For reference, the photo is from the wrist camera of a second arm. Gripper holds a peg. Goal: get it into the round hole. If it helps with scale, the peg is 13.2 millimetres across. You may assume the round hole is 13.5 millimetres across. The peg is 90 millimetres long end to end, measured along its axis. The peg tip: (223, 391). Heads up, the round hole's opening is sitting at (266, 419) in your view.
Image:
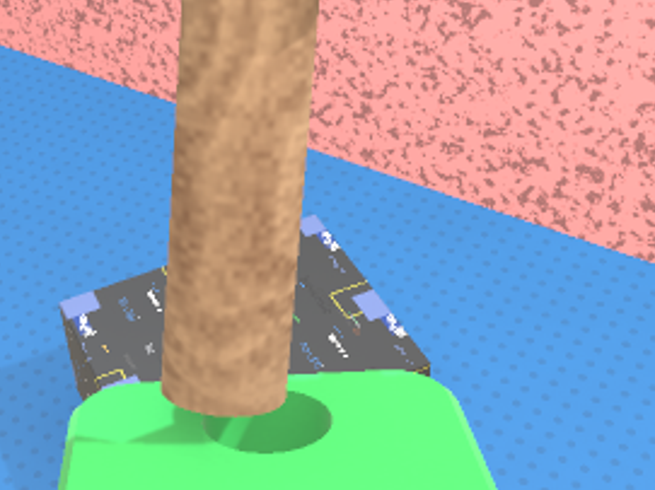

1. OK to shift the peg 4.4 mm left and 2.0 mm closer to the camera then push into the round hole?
No. That move goes the wrong way. Tilt the peg's rear end 7° left and 6° closer to the camera, pivoting on its tip. Move the peg 4.4 mm right and 2.0 mm closer to the camera. Then guide it straight in.
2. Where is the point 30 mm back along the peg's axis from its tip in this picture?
(242, 108)
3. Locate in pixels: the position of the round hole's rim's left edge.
(202, 422)
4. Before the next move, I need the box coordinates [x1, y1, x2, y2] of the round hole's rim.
[202, 389, 332, 453]
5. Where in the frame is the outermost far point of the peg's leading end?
(222, 369)
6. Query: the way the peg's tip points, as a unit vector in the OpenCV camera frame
[-0.04, 0.96, 0.28]
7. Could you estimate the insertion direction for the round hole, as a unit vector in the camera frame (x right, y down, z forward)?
[0.08, 0.93, 0.37]
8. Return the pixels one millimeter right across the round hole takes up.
9.6
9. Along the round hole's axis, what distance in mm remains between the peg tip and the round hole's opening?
2.4 mm
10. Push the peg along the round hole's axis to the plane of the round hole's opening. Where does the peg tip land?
(224, 412)
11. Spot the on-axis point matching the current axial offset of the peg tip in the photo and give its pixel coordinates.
(266, 399)
